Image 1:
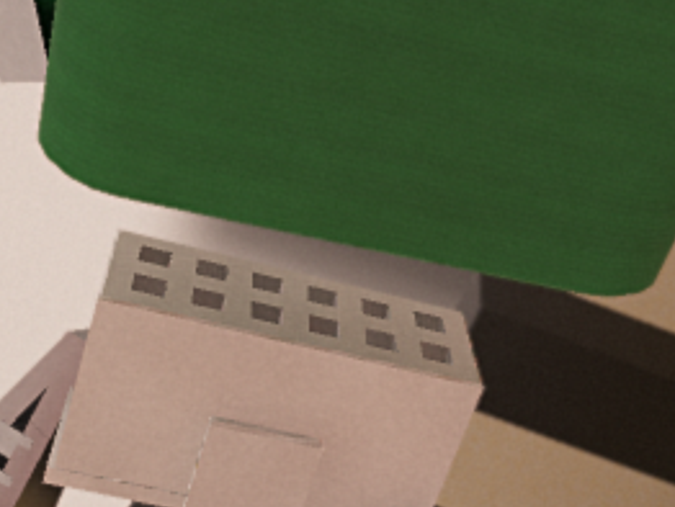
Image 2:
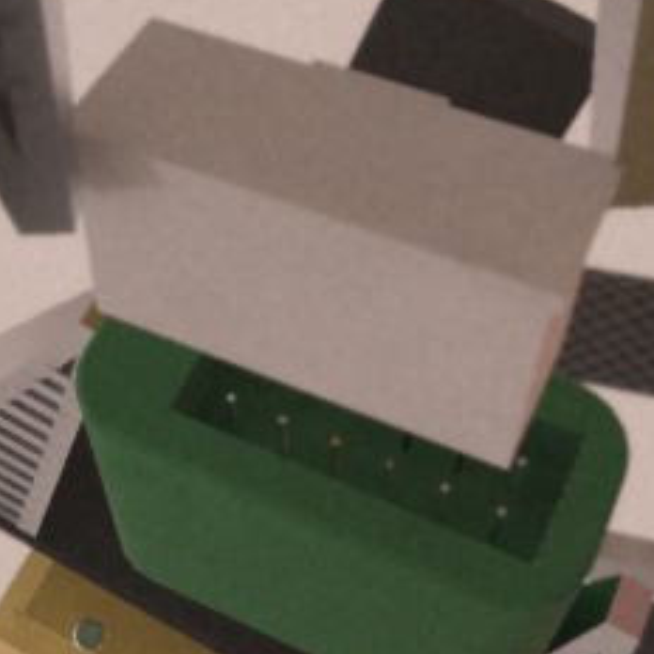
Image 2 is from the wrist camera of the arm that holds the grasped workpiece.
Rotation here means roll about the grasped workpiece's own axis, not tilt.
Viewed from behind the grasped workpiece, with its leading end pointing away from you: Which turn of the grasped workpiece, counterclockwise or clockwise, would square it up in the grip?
Counterclockwise
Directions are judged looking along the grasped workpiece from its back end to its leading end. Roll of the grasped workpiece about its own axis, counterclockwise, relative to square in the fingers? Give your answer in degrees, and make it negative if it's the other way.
-28
